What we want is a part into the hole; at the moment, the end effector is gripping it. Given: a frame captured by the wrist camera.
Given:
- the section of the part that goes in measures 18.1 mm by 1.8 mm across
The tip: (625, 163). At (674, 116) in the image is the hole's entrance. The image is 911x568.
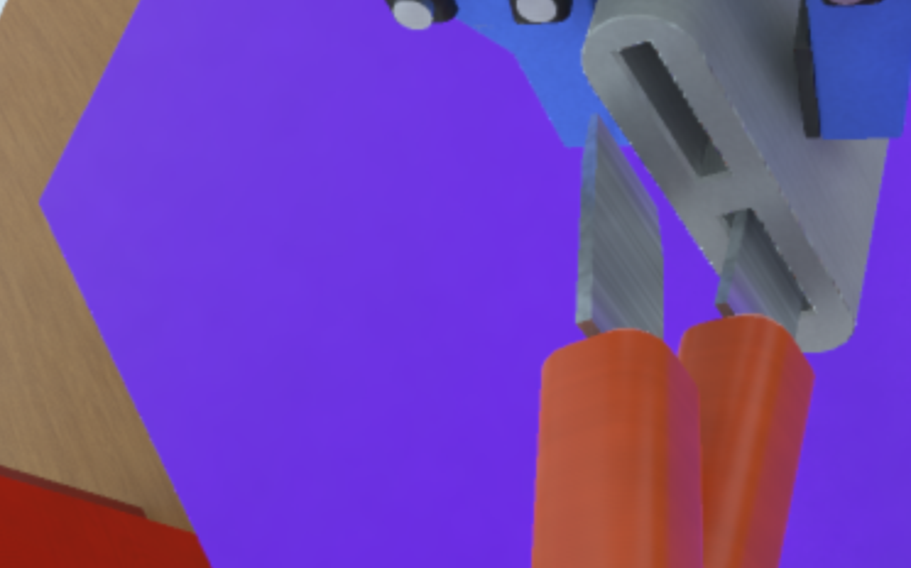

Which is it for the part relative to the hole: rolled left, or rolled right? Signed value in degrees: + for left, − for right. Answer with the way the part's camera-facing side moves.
-2.6
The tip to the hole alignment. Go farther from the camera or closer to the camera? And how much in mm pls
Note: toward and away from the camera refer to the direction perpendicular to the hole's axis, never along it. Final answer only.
closer, 9 mm
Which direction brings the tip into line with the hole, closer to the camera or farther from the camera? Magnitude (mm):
closer, 9 mm
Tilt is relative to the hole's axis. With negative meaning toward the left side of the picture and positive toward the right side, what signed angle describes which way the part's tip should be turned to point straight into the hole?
+10.5°
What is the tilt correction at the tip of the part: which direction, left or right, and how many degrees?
Right, 10.5°
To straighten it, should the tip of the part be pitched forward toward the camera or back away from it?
The tip should be pitched forward toward the camera.
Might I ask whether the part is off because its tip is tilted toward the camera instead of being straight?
No
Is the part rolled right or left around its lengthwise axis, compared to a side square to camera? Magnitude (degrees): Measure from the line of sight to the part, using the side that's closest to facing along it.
left, 26.9°
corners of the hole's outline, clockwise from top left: (616, 54), (649, 44), (728, 173), (697, 181)
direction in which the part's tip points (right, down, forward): [0.04, -0.87, 0.48]
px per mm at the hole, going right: 8.7
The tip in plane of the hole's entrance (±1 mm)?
yes
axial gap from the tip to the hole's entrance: 1 mm
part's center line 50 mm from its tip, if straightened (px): (524, 519)
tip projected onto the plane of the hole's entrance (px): (626, 158)
